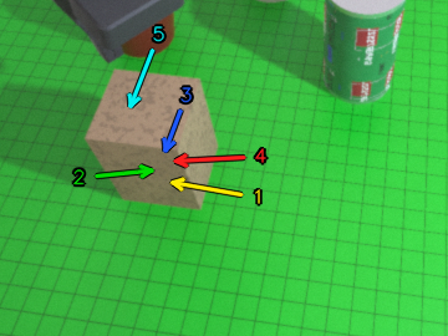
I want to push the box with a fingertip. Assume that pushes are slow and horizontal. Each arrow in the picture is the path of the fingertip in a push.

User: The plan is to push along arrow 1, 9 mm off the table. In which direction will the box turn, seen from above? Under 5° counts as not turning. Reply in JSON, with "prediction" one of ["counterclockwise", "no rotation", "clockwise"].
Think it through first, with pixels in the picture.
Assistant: The push goes from (241, 194) to (172, 182).
In the picture, it goes mostly left.
The center of mass is at (159, 142). Projected to the push's height, it's at (169, 166).
The push's line passes below the center of mass.
Pushing left, below the center of mass, turns it clockwise.
Answer: {"prediction": "clockwise"}
